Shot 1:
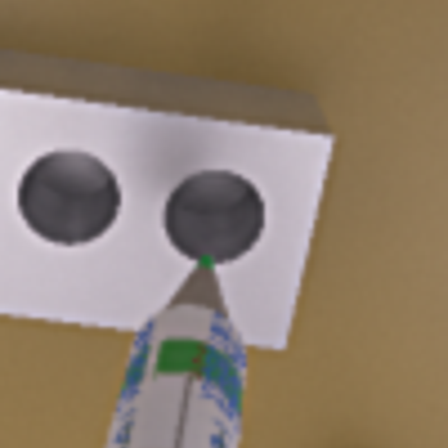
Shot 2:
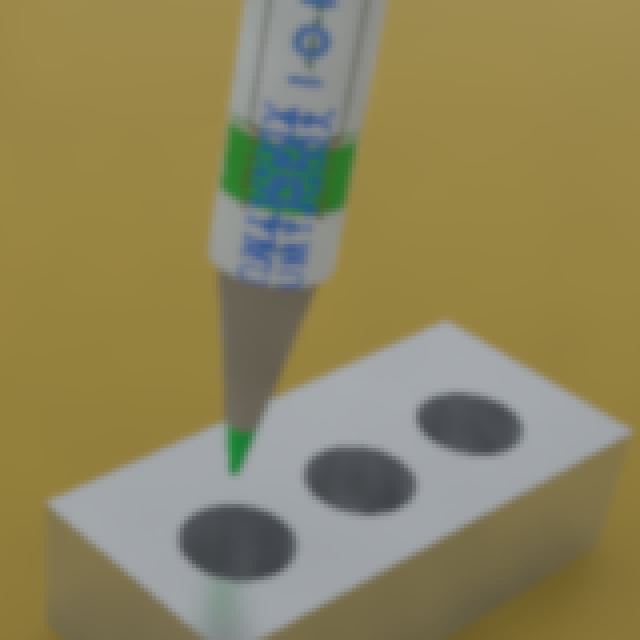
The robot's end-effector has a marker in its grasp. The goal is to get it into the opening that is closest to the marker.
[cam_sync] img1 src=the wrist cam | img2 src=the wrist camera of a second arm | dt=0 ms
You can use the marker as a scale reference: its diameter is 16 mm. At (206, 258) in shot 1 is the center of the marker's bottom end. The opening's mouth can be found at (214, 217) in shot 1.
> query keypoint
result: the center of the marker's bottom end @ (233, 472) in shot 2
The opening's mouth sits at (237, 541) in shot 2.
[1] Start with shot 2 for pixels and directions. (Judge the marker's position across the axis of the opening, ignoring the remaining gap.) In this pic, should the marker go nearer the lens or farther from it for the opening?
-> Nearer
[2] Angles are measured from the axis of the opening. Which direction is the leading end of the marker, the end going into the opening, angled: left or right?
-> left
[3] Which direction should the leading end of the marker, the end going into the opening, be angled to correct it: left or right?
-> right
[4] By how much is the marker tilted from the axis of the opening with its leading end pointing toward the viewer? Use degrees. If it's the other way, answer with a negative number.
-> 7
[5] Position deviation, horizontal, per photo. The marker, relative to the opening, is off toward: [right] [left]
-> Left
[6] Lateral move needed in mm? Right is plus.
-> 1.5 mm
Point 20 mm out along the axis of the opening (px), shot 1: (222, 268)
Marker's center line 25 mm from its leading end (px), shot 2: (262, 306)
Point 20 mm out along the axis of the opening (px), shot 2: (250, 425)
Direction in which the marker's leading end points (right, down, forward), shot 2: [-0.12, 0.82, 0.55]
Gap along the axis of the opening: 9.6 mm
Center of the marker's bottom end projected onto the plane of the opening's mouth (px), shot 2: (228, 525)
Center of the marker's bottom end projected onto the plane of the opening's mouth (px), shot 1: (203, 235)
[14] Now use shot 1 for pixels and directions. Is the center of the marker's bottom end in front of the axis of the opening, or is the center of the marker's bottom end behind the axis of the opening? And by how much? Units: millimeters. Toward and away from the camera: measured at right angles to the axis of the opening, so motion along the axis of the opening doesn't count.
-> 2.8 mm behind
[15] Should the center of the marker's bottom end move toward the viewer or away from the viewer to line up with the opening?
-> Toward
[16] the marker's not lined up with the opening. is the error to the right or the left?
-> to the left
